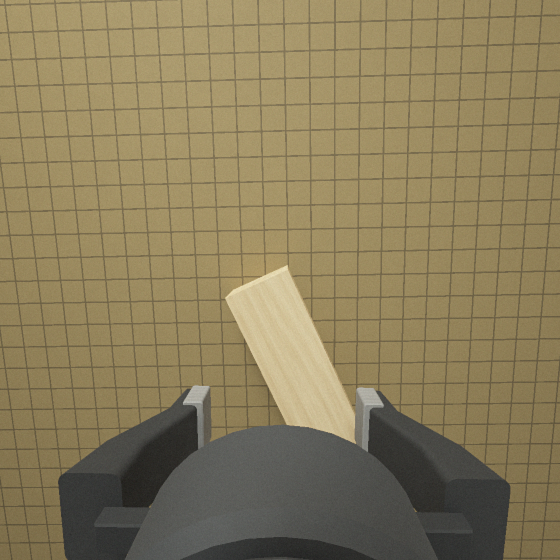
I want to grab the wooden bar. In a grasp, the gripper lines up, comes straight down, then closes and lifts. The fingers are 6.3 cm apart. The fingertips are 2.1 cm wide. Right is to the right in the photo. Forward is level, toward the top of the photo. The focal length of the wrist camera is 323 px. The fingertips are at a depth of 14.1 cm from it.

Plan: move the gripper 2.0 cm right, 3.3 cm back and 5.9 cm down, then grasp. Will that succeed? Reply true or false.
false

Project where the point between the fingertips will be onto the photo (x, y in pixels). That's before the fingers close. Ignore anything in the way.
(314, 411)

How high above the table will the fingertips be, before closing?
3.4 cm
